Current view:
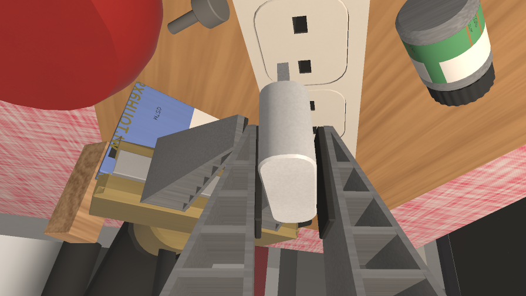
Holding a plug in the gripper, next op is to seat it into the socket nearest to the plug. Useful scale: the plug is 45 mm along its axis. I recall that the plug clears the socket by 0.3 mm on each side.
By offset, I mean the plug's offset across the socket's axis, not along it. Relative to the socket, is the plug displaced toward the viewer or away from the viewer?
Away from the viewer
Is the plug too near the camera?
No
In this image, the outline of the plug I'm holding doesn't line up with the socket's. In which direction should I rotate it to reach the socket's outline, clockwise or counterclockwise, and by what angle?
Counterclockwise, 3°.
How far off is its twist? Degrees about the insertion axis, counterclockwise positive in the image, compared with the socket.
-3
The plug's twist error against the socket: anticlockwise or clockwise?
The twist error is clockwise.
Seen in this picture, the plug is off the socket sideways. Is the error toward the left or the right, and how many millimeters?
Toward the left, 6 mm
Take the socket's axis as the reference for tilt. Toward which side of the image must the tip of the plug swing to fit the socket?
Right
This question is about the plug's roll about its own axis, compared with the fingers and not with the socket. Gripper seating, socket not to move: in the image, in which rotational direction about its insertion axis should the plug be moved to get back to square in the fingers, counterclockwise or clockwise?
Clockwise
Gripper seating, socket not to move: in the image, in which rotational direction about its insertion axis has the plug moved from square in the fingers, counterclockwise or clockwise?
Counterclockwise
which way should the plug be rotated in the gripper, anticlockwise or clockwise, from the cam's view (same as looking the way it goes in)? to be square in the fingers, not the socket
clockwise
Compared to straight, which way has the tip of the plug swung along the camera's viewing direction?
Away from the camera
